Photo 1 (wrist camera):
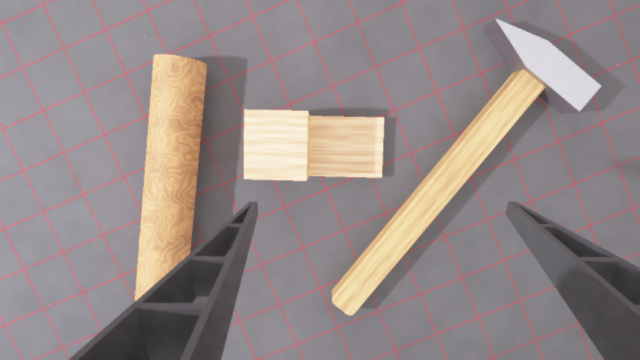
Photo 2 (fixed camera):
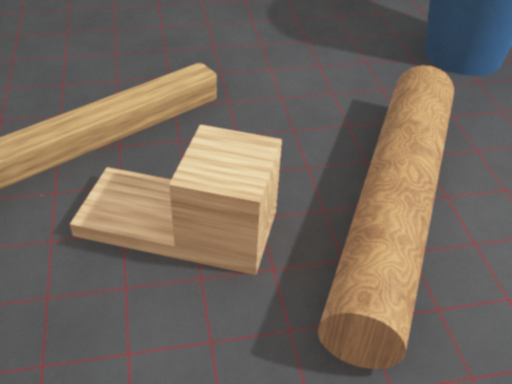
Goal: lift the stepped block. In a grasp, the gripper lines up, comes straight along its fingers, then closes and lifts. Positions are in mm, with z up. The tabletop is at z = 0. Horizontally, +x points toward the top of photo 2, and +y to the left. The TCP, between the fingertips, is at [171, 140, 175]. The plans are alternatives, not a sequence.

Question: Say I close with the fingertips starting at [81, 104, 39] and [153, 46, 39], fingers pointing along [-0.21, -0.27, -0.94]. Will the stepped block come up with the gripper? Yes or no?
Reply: No

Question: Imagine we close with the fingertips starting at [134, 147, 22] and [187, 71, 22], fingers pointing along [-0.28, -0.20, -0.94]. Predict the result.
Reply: It slips out as the fingers close.

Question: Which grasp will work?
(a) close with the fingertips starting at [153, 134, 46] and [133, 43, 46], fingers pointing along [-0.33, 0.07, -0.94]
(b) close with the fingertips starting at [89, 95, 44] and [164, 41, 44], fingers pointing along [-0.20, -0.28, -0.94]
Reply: (a)

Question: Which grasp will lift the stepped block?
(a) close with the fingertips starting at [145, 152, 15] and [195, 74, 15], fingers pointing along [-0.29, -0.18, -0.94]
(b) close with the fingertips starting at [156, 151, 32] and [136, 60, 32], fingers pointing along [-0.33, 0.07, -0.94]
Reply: (b)

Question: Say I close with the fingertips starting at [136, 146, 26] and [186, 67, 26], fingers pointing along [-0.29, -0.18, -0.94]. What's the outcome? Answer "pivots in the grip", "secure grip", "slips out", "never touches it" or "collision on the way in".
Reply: slips out

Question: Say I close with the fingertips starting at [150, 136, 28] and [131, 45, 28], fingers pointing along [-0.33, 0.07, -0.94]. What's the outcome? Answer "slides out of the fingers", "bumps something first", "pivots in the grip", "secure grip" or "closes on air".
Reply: secure grip

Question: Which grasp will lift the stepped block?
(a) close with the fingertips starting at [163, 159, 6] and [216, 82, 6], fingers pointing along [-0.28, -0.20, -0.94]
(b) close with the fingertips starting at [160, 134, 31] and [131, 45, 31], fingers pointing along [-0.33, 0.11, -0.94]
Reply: (b)

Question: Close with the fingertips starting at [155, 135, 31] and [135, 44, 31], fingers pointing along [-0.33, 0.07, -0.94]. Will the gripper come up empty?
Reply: No

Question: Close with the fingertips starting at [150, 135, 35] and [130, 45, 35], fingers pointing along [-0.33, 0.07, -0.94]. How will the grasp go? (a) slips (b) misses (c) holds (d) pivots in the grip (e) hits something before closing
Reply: c

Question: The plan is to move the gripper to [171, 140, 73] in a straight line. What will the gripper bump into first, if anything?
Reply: Nothing
